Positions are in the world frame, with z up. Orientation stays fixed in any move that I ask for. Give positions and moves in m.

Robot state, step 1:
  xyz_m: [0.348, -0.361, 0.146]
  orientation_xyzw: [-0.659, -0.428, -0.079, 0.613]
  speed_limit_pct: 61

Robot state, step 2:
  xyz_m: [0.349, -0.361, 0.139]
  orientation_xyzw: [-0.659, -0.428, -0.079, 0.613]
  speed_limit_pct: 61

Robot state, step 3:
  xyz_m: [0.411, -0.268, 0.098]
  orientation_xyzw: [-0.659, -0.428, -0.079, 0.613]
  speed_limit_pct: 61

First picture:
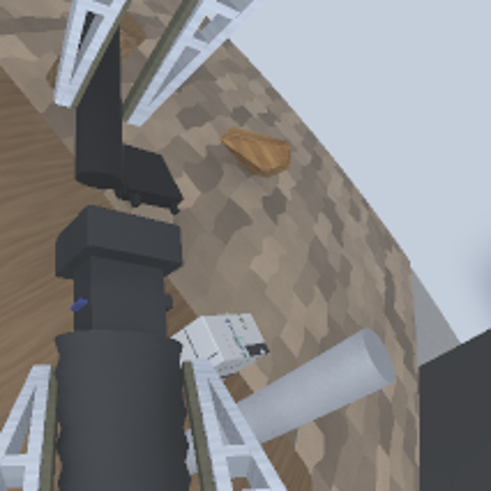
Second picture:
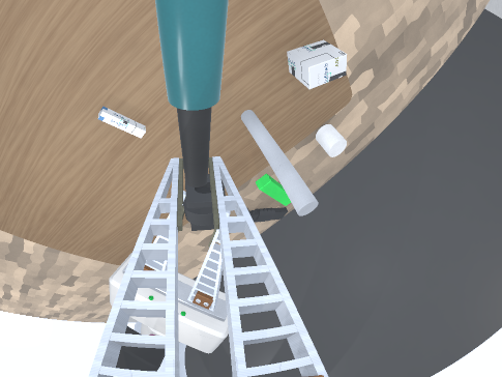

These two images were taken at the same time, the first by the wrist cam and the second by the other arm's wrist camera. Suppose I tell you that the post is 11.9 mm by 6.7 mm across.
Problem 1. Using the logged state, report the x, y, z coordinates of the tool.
[0.411, -0.268, 0.098]

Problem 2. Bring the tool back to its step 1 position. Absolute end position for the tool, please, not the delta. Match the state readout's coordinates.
[0.348, -0.361, 0.146]

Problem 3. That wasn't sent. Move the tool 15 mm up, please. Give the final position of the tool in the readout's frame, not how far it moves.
[0.411, -0.268, 0.113]
